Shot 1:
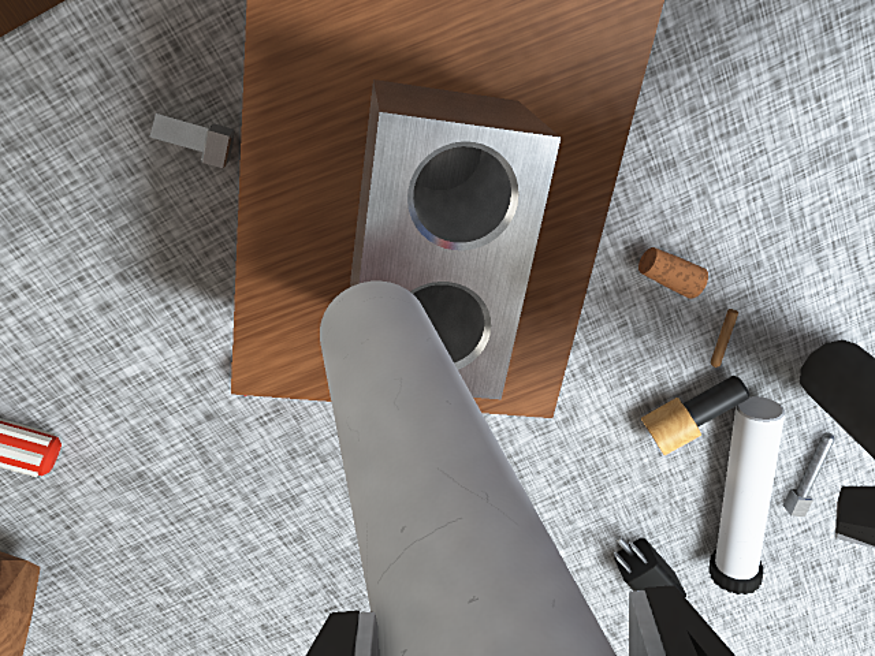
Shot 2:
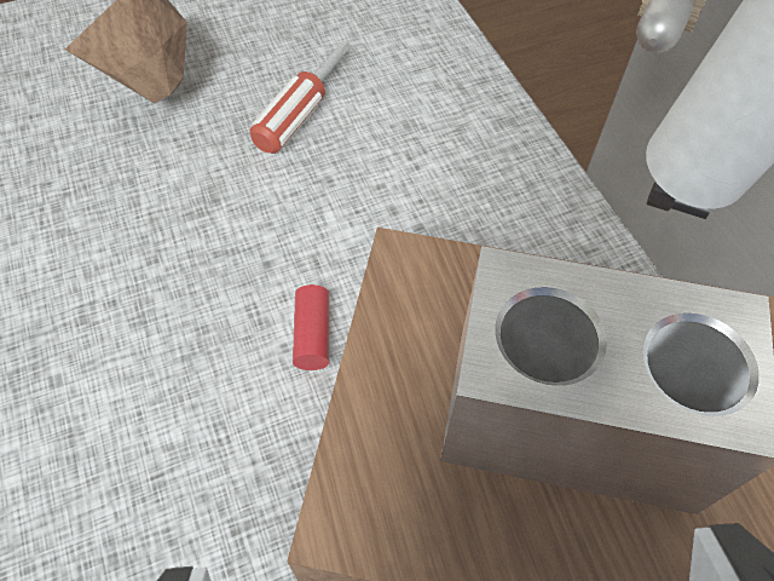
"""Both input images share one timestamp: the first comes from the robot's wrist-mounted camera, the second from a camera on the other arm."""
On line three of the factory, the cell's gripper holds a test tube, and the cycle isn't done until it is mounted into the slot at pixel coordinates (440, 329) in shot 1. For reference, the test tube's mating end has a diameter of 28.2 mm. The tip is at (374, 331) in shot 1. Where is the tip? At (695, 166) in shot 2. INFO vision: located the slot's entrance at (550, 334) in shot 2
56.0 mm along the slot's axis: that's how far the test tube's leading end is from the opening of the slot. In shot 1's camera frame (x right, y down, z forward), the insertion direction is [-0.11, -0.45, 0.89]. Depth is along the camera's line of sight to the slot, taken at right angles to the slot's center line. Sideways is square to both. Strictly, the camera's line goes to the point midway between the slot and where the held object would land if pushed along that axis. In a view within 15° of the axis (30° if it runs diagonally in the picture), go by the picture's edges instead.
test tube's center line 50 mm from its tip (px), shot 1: (409, 428)
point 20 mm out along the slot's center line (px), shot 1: (446, 356)

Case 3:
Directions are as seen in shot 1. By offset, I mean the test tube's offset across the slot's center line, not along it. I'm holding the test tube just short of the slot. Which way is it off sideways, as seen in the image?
Left.

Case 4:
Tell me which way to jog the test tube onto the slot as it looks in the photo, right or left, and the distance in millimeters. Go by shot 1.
Right, 19 millimeters
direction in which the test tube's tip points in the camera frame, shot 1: [-0.22, -0.38, 0.90]
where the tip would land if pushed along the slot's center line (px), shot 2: (631, 277)
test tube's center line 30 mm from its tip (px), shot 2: (756, 90)

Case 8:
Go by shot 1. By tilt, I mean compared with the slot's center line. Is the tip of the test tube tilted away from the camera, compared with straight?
Yes

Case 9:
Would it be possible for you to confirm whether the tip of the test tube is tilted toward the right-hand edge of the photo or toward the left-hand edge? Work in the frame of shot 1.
It is tilted toward the left-hand edge.

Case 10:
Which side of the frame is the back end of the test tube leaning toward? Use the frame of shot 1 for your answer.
Right
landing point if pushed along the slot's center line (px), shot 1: (369, 253)
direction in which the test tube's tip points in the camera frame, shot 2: [-0.07, 0.42, 0.91]

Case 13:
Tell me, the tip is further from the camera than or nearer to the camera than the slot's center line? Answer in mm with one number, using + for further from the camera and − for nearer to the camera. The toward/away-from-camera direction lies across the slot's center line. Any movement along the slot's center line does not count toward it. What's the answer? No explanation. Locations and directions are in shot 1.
-32

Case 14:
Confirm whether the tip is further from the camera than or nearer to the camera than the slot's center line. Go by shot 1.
nearer
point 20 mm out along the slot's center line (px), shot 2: (565, 302)
